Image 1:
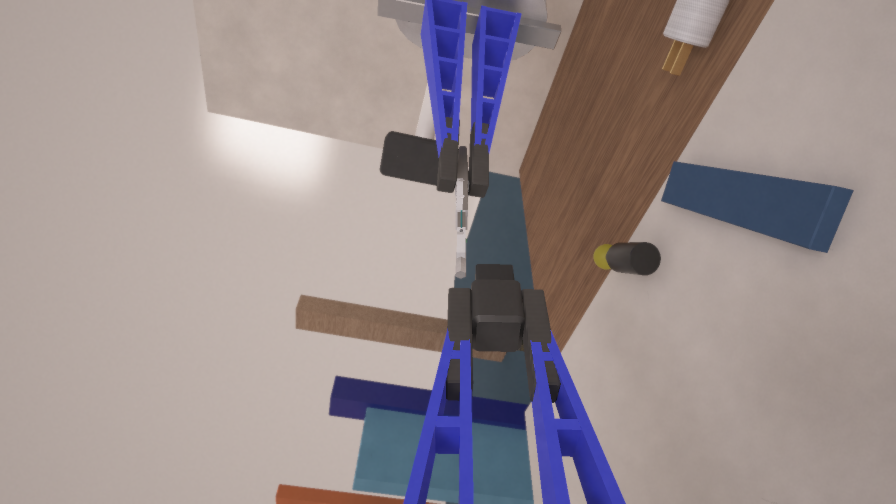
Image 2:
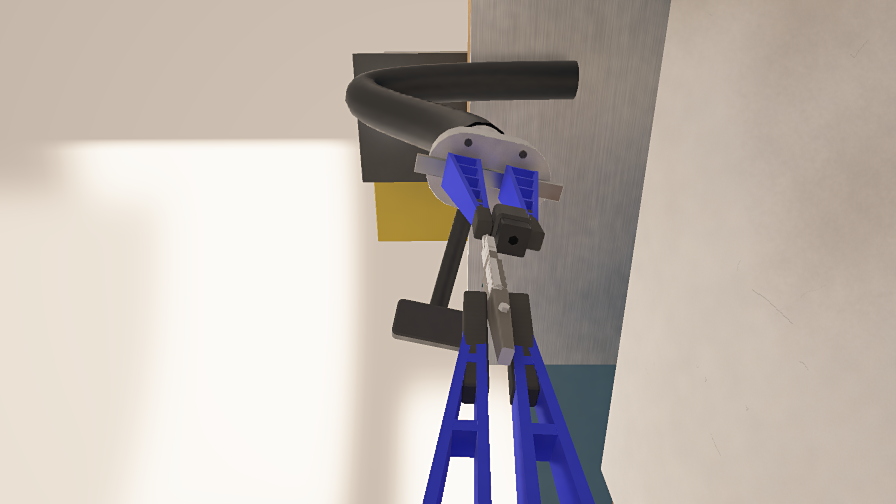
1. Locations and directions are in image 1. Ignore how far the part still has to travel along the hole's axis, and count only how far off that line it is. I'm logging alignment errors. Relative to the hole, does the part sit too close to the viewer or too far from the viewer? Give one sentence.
It sits too close to the viewer.
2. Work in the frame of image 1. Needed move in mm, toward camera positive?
-1.8 mm
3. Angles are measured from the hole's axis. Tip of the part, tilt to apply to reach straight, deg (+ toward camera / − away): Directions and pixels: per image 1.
3.6°
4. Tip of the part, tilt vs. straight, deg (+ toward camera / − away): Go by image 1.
-3.6°
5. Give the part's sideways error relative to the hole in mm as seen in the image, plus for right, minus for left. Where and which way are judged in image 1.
-10.2 mm
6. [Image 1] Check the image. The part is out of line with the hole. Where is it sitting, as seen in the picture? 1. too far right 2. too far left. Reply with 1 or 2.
2
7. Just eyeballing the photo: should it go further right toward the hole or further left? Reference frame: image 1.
It should go further right.
